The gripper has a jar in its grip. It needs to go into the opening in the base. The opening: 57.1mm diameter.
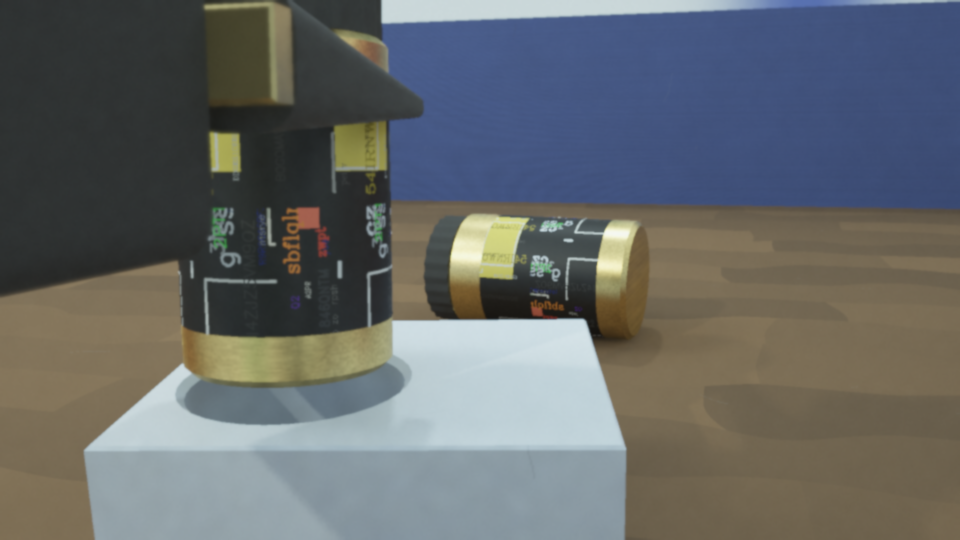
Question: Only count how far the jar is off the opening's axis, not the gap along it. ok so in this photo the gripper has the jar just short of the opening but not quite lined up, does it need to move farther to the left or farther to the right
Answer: farther to the right
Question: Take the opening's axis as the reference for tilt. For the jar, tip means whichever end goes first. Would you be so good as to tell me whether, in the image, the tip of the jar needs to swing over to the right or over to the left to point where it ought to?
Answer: It needs to swing 2° over to the right.
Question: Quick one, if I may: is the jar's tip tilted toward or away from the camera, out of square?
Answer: Toward
